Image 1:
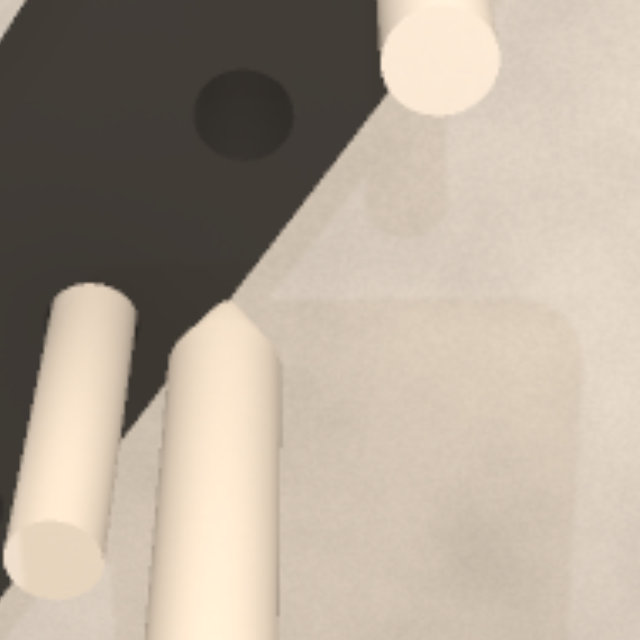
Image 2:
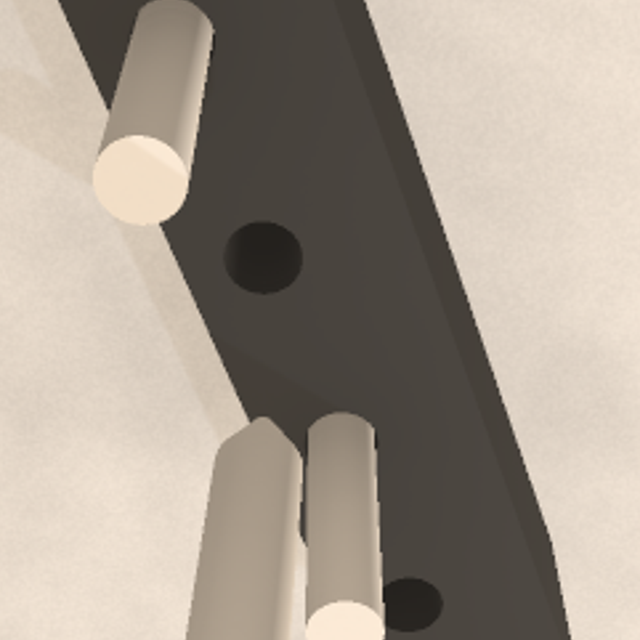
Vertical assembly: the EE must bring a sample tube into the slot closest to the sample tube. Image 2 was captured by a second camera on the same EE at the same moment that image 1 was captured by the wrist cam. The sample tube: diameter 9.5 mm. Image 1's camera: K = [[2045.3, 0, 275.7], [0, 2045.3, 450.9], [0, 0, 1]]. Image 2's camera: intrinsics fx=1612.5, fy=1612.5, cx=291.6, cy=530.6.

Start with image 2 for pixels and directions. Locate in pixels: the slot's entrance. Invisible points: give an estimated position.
(263, 258)
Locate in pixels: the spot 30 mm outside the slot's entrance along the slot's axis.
(255, 373)
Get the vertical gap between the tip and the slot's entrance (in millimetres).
40.9 mm
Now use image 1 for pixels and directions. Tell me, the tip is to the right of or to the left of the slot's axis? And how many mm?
left, 0.4 mm
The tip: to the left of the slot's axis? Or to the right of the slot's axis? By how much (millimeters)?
left, 0.4 mm
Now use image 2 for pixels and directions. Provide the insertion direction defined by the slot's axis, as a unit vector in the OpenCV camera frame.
[0.01, -0.58, 0.81]
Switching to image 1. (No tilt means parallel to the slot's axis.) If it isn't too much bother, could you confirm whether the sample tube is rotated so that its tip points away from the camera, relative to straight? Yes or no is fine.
No
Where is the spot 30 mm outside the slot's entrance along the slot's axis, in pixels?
(234, 262)
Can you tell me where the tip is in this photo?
(227, 313)
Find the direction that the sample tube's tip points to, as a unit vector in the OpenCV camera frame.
[0.01, -0.61, 0.79]
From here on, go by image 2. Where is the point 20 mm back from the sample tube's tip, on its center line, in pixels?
(251, 528)
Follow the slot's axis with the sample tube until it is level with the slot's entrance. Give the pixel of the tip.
(272, 261)
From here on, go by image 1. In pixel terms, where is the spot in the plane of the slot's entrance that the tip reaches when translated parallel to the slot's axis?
(240, 104)
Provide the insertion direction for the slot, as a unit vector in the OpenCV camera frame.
[0.01, -0.58, 0.81]
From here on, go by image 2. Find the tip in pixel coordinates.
(263, 426)
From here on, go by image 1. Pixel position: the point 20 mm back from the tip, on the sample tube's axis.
(220, 453)
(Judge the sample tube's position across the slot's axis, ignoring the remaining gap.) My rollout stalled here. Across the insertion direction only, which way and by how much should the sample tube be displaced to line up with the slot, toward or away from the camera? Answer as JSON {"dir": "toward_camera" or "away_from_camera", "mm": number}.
{"dir": "away_from_camera", "mm": 1.2}
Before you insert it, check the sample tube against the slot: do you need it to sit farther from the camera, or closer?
Farther
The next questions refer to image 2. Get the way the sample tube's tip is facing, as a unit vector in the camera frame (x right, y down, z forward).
[0.05, -0.57, 0.82]
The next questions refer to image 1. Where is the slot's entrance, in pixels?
(243, 115)
